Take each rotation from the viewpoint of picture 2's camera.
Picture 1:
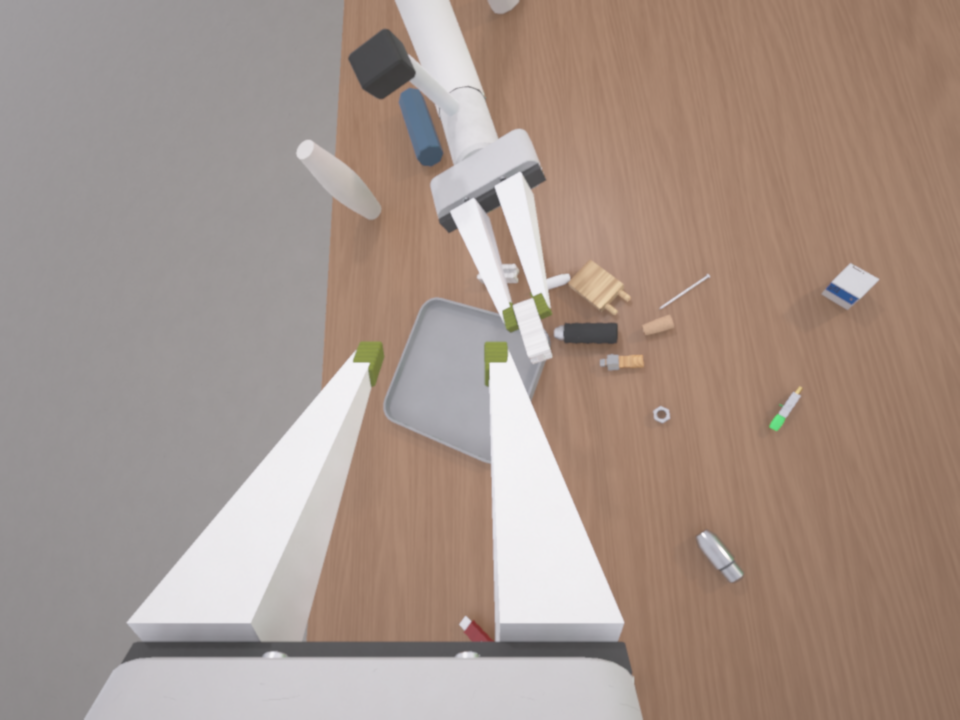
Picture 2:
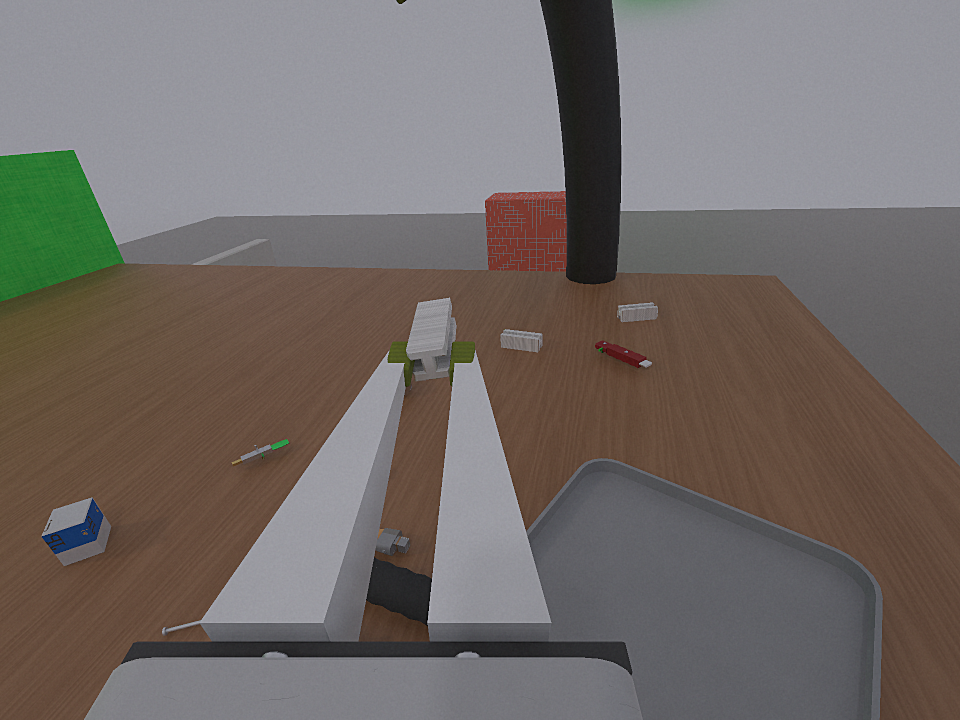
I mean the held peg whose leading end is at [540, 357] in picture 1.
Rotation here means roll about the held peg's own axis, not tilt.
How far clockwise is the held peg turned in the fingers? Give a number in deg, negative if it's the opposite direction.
-10
